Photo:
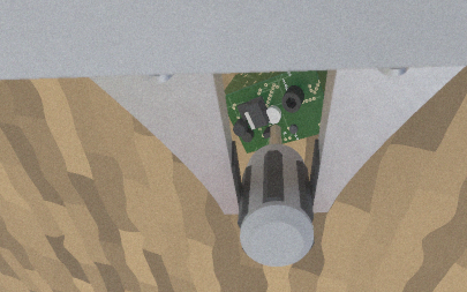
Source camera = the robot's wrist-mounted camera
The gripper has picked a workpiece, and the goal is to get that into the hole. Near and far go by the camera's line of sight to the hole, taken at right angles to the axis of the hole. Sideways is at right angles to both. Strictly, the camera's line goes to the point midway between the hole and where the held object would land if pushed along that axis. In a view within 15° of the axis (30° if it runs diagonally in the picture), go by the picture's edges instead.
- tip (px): (275, 129)
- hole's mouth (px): (291, 102)
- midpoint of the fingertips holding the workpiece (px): (275, 203)
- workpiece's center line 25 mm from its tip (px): (275, 158)

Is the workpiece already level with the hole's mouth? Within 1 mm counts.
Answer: no
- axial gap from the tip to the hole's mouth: 29.0 mm
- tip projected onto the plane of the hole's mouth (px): (294, 93)

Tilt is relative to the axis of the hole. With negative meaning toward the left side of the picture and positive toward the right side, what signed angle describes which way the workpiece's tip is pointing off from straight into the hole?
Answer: -11°

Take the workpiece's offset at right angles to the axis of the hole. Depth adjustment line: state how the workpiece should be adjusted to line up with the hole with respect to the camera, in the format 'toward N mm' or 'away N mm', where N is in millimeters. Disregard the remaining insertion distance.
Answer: away 4.3 mm

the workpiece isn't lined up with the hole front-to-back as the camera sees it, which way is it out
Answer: forward, toward the camera

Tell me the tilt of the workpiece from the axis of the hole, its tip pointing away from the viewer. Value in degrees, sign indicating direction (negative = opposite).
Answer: 16
